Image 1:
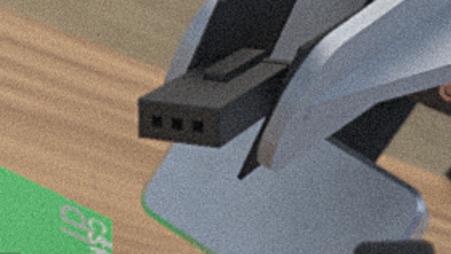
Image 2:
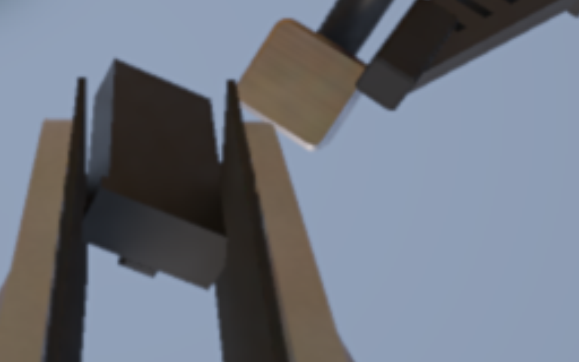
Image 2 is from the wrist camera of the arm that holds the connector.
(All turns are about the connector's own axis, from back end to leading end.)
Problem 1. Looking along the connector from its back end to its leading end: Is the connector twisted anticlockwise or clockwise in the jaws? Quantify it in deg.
24.6° clockwise
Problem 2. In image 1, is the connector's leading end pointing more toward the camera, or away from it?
Toward
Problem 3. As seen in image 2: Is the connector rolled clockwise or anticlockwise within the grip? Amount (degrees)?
24.6° clockwise
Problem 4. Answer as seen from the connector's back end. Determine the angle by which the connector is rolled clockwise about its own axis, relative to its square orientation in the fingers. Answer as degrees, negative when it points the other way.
24.6
